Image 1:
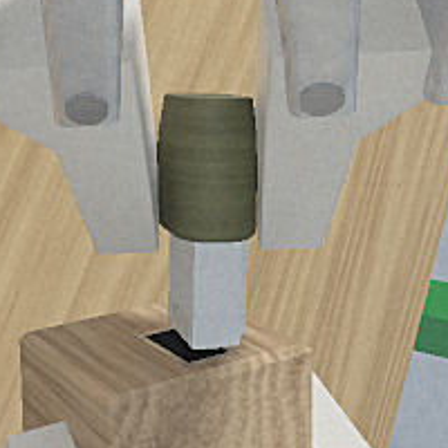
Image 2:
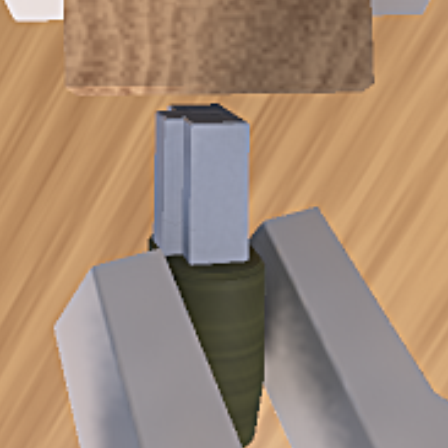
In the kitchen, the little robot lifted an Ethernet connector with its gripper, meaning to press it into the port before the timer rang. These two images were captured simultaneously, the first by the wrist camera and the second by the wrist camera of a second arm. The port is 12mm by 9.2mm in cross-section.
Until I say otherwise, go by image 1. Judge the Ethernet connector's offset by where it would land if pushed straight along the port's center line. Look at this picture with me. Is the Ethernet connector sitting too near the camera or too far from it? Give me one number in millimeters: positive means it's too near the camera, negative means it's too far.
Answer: +3.5 mm
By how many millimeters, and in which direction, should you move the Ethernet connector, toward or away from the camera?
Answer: 3.5 mm away from the camera
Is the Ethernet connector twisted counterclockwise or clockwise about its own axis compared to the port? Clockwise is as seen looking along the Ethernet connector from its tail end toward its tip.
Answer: clockwise
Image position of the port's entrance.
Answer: (185, 344)
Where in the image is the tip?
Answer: (202, 333)
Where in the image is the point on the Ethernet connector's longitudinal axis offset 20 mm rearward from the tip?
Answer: (205, 193)
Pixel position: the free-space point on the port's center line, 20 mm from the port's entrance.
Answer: (183, 209)
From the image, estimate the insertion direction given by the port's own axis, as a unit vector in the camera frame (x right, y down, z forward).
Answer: [0.02, 0.99, 0.12]
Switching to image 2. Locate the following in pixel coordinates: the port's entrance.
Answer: (206, 82)
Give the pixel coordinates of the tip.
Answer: (206, 112)
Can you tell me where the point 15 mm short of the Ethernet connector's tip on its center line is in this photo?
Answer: (204, 246)
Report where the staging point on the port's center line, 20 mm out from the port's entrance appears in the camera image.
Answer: (210, 252)
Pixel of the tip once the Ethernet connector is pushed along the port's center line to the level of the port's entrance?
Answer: (205, 87)
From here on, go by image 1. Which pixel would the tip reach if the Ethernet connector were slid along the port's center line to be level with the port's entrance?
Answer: (202, 353)
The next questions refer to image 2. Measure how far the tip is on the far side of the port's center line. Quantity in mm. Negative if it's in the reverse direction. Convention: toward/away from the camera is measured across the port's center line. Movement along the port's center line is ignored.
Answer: -4.2
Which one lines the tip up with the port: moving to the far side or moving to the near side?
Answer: far side
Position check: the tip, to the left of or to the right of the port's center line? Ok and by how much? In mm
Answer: 0.1 mm left
